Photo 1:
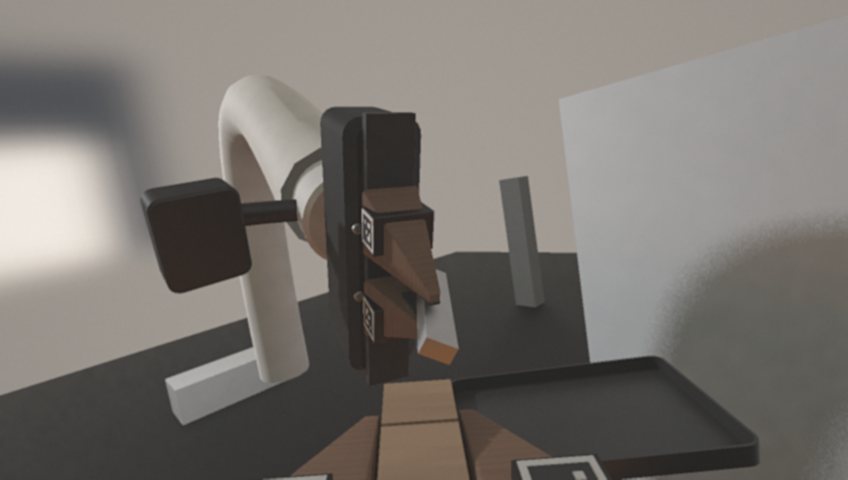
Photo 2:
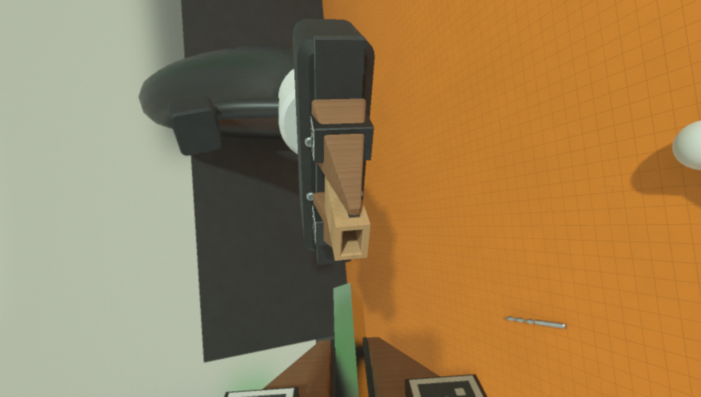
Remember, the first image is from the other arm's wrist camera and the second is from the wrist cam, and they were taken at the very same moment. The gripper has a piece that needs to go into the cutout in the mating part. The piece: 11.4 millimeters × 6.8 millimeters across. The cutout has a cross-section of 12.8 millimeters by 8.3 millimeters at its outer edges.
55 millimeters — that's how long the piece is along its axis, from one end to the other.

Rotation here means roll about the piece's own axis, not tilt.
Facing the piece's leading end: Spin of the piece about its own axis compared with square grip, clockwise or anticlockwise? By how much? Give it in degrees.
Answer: Clockwise, 22 deg
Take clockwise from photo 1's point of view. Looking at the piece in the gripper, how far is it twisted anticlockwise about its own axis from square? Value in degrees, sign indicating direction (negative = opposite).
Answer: -22
